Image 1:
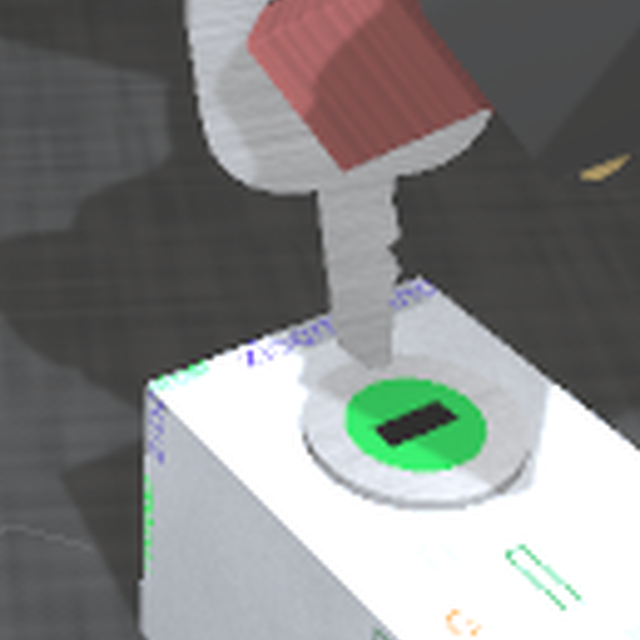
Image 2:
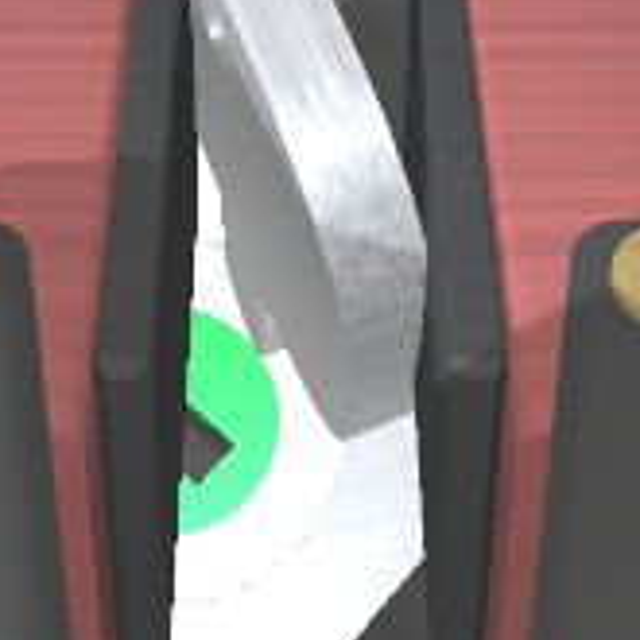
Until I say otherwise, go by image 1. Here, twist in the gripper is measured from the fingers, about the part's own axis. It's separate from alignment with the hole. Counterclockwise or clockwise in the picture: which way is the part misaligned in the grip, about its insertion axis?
counterclockwise
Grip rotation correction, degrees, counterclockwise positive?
-22°
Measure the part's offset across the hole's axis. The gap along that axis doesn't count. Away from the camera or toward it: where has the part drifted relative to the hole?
Away from it
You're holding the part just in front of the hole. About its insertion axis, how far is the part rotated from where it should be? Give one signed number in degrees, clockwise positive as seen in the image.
+27°
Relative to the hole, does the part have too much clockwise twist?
Yes.
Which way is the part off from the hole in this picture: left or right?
left
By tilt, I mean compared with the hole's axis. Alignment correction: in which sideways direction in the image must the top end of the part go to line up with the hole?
Right
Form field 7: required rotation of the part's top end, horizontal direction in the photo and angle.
Right, 9°
